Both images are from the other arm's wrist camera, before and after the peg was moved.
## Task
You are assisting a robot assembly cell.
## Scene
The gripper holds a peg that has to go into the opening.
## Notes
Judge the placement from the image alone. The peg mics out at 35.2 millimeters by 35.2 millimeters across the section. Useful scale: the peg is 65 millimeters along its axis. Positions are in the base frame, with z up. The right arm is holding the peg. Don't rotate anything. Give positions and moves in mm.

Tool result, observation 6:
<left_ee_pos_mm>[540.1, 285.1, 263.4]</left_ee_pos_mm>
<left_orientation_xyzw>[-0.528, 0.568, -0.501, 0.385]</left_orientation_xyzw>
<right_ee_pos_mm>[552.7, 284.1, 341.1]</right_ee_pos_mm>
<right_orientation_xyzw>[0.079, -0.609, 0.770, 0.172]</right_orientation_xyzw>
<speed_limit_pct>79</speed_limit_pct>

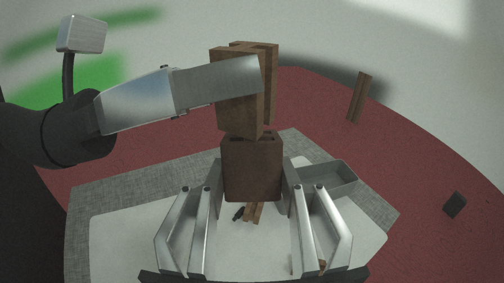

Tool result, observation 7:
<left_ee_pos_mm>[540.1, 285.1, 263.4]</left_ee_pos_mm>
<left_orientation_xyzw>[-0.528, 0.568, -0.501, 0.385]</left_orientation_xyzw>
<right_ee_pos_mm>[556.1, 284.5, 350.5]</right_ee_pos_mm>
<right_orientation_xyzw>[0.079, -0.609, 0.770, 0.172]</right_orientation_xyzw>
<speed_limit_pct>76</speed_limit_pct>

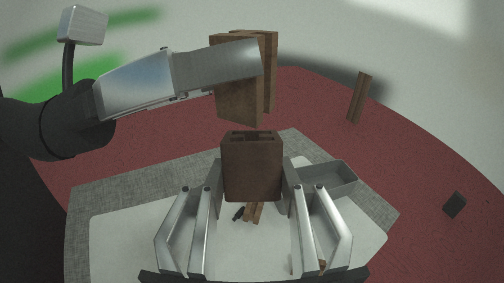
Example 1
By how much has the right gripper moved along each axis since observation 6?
[3.4, 0.4, 9.4]
